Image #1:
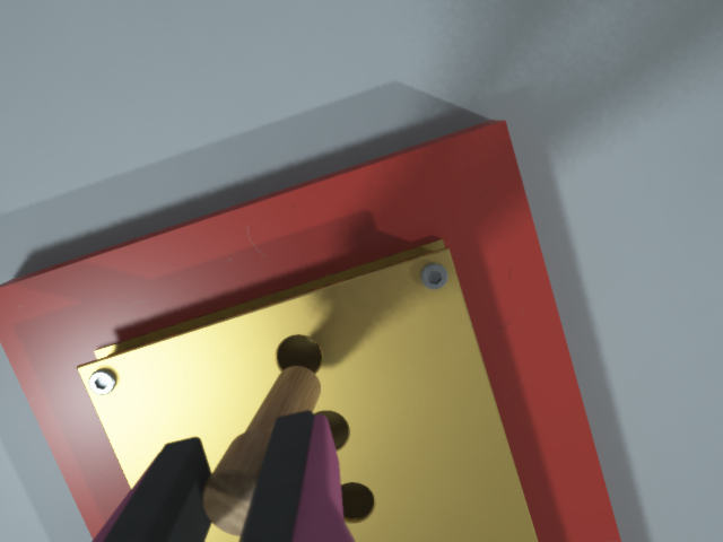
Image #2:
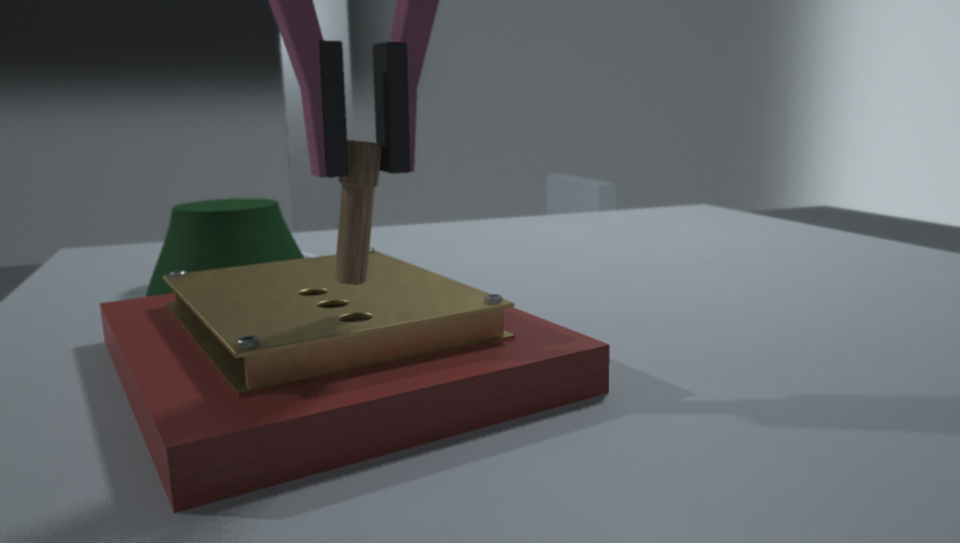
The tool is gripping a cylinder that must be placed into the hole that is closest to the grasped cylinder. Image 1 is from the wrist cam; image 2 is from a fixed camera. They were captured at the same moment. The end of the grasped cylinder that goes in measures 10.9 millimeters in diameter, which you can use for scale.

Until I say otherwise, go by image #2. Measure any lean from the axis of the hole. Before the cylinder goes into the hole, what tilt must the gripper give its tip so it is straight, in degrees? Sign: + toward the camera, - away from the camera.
-3°
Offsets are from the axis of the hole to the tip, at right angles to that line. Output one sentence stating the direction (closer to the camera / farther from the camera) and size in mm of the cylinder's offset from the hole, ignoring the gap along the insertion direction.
The cylinder is 3 mm farther from the camera.
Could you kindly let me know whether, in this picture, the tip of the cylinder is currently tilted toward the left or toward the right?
The tip is tilted toward the left.
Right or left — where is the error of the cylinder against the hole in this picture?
Left
